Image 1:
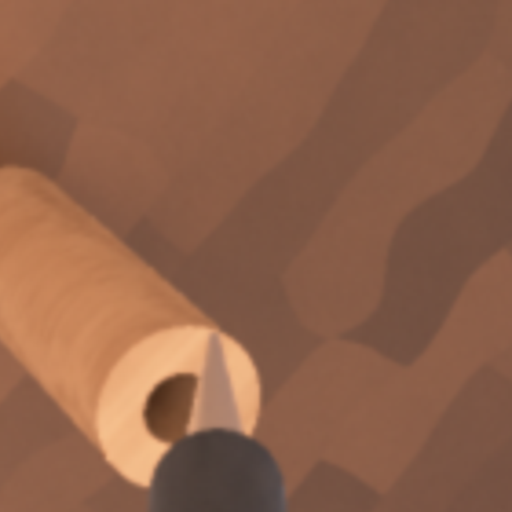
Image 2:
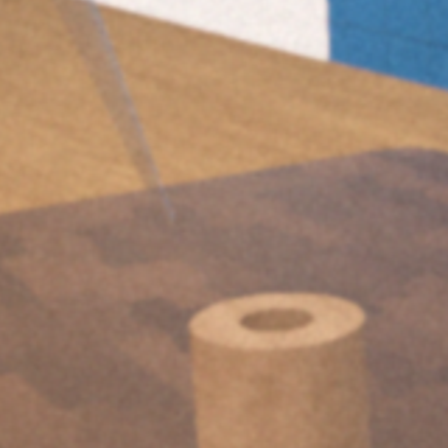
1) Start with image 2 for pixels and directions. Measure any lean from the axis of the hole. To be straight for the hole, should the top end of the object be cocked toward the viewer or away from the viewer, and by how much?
Away from the viewer, 16°

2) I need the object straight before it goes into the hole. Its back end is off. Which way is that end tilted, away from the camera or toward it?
Toward the camera.

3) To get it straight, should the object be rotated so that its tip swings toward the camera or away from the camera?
Toward the camera

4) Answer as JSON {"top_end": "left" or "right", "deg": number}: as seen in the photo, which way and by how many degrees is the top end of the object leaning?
{"top_end": "left", "deg": 16}

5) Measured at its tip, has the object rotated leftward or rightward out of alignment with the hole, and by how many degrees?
Rightward, 16°

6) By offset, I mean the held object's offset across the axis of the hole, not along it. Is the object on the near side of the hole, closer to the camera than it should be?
No

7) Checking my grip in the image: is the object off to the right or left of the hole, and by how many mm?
Left, 11 mm
